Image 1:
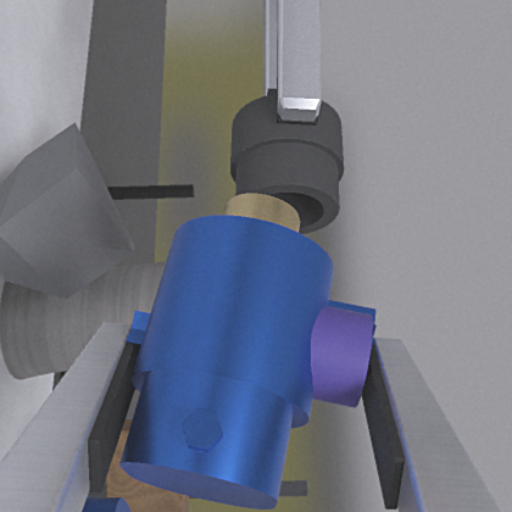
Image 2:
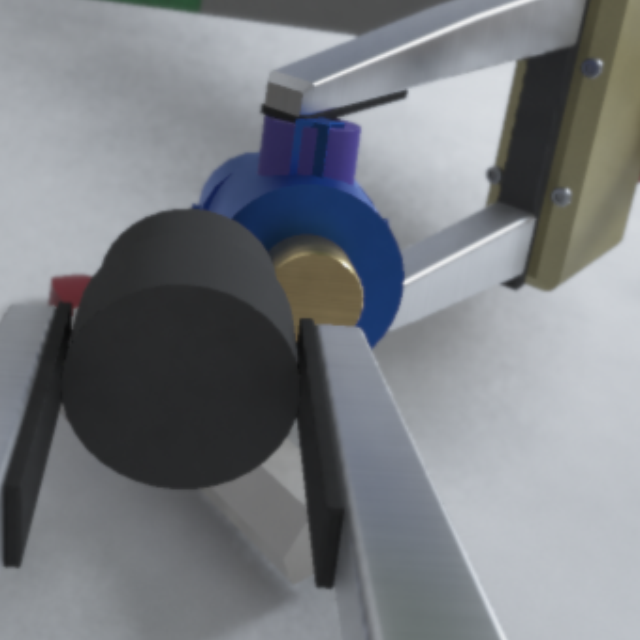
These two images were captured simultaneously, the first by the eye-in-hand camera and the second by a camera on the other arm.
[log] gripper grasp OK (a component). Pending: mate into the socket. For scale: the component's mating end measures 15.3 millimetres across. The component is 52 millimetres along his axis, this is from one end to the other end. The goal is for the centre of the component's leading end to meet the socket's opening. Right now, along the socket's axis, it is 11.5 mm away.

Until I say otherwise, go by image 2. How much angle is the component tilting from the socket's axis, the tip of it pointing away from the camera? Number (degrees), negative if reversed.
-10

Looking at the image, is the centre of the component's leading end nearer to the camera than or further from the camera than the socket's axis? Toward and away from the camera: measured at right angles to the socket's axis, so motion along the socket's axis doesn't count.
further

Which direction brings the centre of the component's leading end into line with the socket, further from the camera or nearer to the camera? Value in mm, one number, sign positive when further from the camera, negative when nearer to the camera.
-9

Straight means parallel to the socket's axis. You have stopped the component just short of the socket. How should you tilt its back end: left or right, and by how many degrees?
Right, 2°

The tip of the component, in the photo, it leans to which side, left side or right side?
right

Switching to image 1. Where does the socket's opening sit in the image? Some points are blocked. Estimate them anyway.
(287, 211)

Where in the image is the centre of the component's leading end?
(263, 213)

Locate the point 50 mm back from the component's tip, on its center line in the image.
(202, 474)

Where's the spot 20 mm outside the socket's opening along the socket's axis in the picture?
(287, 291)

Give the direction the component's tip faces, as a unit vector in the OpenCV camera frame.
[0.20, -0.86, 0.48]

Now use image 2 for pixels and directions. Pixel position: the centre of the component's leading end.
(313, 301)

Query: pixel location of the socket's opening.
(187, 289)

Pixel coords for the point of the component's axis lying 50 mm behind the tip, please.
(283, 218)

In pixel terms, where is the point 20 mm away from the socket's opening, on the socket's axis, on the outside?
(191, 226)

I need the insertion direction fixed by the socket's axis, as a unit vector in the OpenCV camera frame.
[-0.02, 0.35, -0.94]

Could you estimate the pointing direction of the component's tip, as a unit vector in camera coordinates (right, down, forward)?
[0.01, 0.17, -0.98]

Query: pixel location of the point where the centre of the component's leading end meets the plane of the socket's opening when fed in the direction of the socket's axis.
(319, 342)

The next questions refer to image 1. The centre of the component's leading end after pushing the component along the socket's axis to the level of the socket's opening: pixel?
(263, 165)
